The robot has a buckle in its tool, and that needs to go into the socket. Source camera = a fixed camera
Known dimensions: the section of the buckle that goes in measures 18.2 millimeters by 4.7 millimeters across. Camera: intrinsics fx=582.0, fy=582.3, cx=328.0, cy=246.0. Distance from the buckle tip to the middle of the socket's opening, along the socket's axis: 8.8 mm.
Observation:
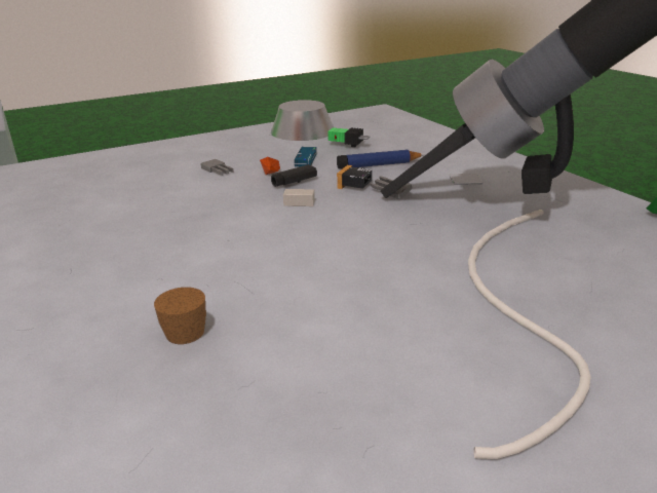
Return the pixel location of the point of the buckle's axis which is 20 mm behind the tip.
(390, 186)

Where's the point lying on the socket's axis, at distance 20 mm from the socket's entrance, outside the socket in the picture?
(385, 181)

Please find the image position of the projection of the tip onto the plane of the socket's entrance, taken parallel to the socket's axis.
(368, 180)

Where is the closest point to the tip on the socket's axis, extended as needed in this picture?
(375, 180)

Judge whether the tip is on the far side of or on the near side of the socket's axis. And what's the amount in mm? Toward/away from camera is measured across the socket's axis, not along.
Can't tell exactly from this view: somewhere between 2.0 mm to the near side and 12.0 mm to the far side. A closer look or another angle would help.

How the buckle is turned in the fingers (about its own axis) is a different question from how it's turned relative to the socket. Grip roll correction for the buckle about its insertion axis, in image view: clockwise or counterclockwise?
clockwise

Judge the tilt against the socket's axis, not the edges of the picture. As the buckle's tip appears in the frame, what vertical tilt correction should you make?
Tip tilted down

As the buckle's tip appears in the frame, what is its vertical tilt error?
Tip tilted up

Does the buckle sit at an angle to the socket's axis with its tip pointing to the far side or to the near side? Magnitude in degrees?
Far side, 17.6 deg

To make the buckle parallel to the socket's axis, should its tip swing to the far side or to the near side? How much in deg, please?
Near side, 17.6 deg

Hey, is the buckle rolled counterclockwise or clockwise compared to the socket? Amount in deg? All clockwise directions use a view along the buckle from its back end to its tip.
Unclear from this view: probably between 6.0 deg counterclockwise and 35.0 deg counterclockwise. A closer look or another angle would help.
